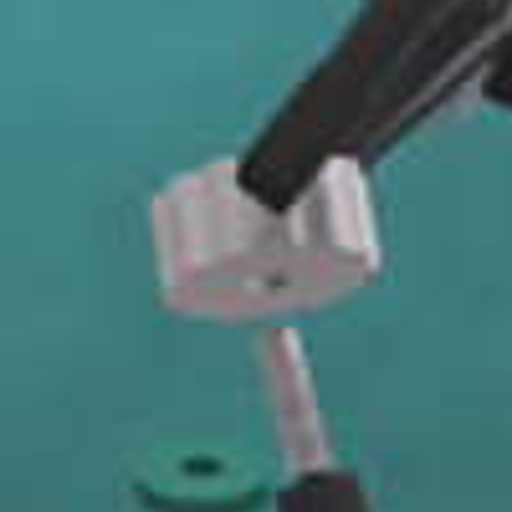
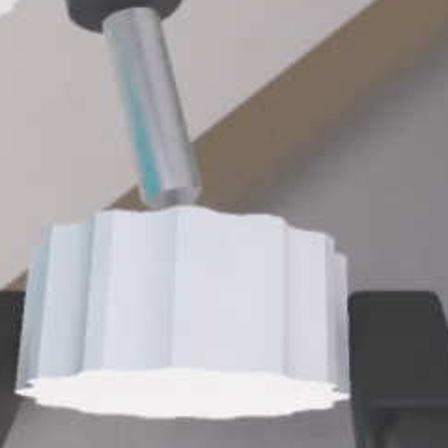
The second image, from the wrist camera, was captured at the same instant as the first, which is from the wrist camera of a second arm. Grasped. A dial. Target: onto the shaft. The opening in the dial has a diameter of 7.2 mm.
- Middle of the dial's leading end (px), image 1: (270, 282)
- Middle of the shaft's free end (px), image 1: (270, 325)
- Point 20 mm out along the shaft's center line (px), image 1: (236, 201)
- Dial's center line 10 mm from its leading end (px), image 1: (260, 223)
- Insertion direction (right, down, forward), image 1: [0.27, 0.96, 0.01]
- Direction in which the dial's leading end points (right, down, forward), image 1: [0.14, 0.96, -0.26]
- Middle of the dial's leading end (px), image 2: (191, 260)
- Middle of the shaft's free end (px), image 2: (175, 208)
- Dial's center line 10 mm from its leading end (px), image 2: (187, 351)
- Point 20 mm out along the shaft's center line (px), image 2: (216, 384)
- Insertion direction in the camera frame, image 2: [-0.25, -0.95, 0.21]
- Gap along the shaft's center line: 6.4 mm
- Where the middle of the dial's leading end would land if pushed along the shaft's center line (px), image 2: (177, 204)
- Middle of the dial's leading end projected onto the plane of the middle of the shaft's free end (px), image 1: (281, 322)
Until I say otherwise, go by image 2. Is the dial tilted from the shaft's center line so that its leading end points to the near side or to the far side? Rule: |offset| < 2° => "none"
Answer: Far side
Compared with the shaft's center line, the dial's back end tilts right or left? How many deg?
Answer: 14.8° left
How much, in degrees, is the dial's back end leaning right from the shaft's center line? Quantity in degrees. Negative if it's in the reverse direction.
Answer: -14.8
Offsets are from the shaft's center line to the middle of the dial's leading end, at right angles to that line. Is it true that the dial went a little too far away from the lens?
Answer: No
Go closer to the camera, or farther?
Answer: Farther.
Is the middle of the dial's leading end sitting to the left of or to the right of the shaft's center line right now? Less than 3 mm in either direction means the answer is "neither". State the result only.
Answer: neither
